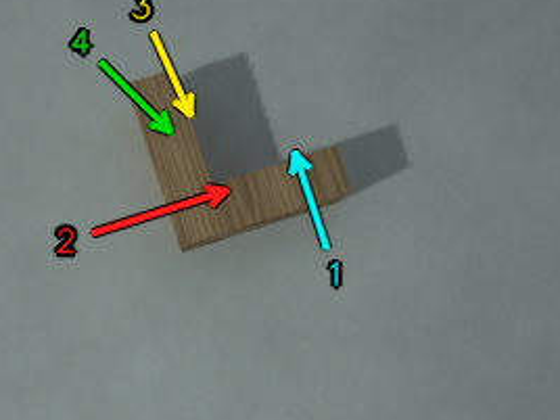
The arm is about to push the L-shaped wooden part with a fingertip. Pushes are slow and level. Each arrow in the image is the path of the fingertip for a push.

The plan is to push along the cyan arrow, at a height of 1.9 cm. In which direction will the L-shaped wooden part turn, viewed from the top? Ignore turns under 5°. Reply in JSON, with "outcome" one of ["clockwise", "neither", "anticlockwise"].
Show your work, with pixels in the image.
The push goes from (326, 247) to (295, 153).
In the image, it goes mostly up.
The center of mass is at (221, 177). Projected to the push's height, it's at (222, 173).
The push's line passes right of the center of mass.
Pushing up, right of the center of mass, turns it counterclockwise.
Answer: {"outcome": "anticlockwise"}
